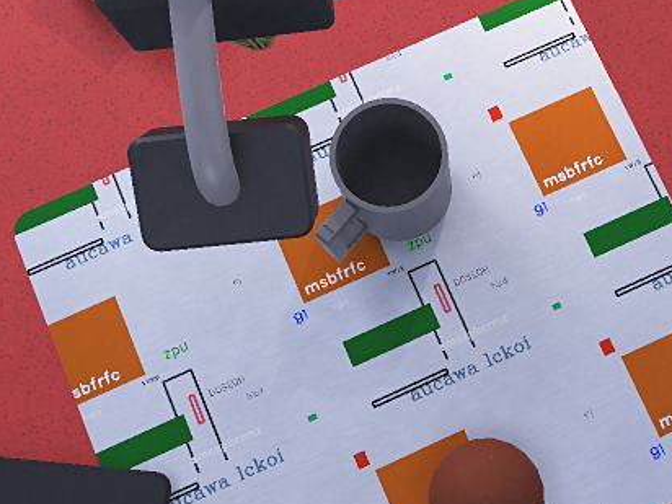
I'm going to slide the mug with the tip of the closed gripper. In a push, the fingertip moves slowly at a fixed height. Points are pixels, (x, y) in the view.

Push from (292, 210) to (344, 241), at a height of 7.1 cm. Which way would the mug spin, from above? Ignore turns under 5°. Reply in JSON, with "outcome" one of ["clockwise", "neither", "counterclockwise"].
{"outcome": "counterclockwise"}
